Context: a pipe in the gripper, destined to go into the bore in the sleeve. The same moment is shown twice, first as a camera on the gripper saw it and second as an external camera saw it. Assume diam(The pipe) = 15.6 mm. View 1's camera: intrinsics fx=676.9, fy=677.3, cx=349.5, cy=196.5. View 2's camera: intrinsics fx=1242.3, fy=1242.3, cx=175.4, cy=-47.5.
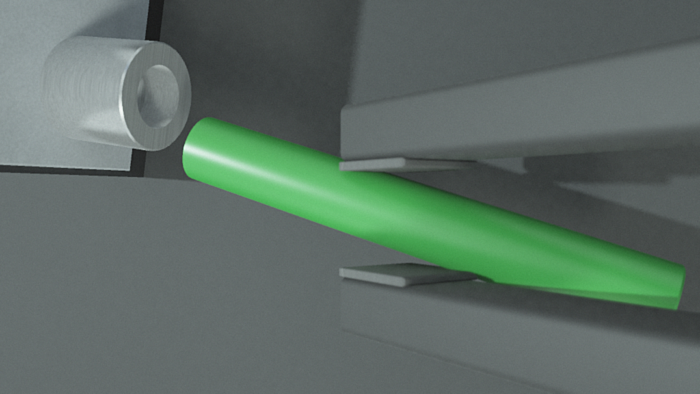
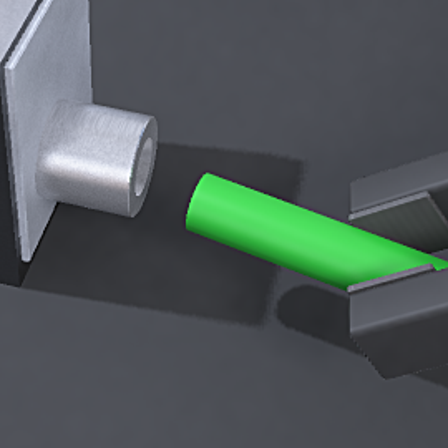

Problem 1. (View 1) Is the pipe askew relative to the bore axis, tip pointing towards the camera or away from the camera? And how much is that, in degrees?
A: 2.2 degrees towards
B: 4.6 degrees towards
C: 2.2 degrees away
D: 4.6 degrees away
A
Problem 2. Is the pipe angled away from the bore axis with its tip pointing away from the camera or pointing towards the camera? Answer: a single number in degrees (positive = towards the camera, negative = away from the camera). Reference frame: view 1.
+2.2
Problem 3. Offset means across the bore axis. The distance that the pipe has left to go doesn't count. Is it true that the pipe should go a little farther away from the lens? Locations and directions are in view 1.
Yes
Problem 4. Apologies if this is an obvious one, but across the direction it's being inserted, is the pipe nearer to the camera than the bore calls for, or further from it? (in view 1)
nearer
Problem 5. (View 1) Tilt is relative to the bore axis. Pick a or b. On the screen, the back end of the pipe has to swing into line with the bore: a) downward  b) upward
b
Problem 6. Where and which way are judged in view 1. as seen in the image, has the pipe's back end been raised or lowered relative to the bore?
it's been lowered.
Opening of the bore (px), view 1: [158, 97]
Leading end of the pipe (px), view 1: [203, 148]
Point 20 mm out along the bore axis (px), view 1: [223, 104]
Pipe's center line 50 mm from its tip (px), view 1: [391, 210]
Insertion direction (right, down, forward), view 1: [-0.91, -0.15, 0.39]
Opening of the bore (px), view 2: [143, 166]
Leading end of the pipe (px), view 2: [197, 201]
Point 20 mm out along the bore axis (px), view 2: [214, 181]
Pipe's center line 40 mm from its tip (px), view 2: [343, 256]
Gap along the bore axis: 18.1 mm
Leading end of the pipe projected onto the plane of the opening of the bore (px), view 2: [131, 187]
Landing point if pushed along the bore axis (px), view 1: [144, 139]
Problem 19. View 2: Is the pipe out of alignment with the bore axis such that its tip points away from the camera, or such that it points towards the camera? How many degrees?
Away, 4.2 degrees
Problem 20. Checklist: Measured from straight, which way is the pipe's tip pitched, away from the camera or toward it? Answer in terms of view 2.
The tip is pitched 4.2° away from the camera.
